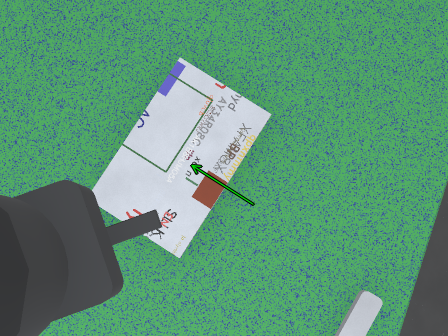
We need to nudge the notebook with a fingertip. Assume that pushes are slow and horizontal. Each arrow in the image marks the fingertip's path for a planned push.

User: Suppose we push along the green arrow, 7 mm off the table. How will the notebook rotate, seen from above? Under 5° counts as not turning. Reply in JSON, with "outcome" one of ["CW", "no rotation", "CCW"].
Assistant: {"outcome": "no rotation"}
